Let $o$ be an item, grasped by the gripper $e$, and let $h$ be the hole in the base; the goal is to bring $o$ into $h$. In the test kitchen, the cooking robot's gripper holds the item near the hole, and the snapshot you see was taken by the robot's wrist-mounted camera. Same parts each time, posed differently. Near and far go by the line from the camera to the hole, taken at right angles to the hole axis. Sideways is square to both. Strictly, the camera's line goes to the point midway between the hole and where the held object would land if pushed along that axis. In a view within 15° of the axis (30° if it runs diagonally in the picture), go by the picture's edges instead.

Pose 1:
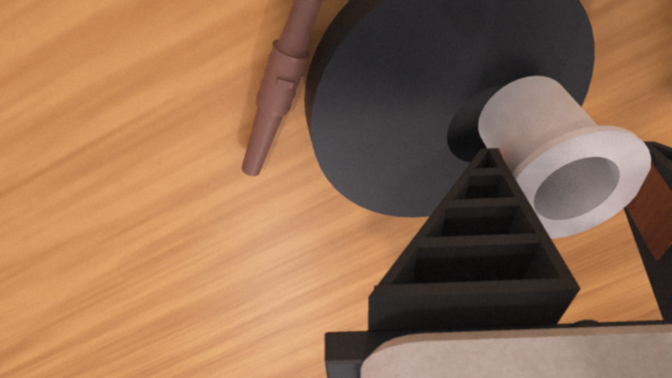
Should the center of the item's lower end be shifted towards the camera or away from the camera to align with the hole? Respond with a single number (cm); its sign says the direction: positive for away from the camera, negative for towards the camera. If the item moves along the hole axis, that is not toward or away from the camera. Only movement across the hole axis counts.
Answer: 0.2
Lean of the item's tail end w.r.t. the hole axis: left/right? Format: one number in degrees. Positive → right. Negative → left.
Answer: -3

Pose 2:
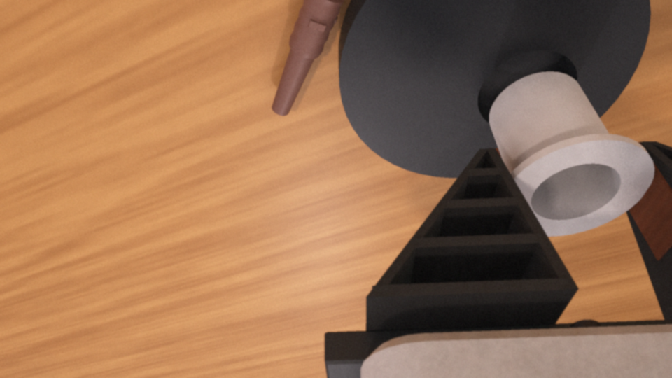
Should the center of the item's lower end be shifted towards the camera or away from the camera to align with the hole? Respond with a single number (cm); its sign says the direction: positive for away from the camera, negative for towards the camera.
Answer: 0.0
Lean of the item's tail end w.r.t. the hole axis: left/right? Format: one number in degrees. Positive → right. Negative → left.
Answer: 0

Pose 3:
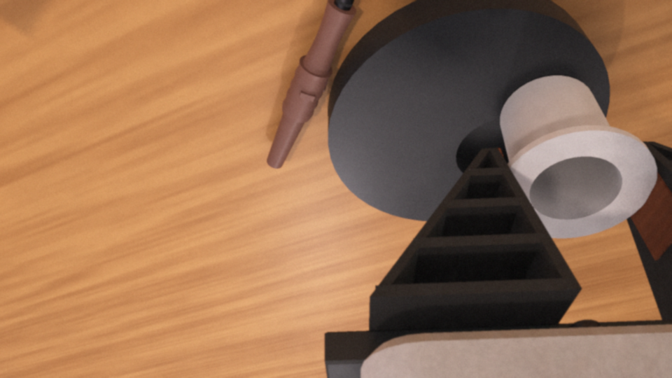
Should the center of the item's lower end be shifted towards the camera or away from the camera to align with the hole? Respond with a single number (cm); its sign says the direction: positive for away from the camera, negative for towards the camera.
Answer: 1.1
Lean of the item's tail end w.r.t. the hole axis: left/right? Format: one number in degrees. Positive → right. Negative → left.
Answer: -4

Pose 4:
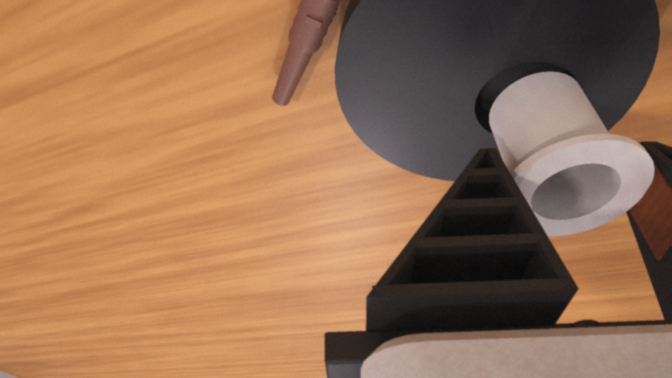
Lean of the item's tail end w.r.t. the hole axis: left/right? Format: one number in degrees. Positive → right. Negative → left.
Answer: 8

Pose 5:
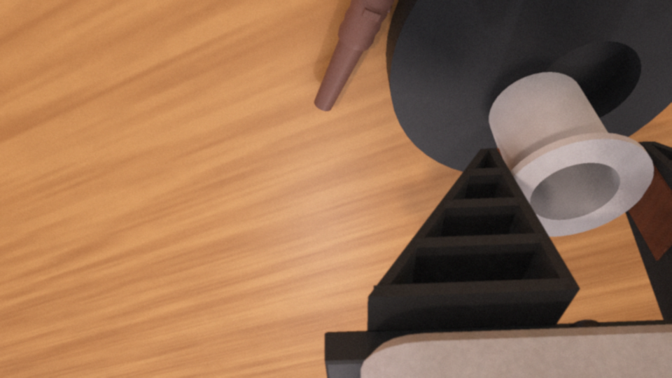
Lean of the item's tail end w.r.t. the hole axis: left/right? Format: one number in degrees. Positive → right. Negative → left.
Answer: 0
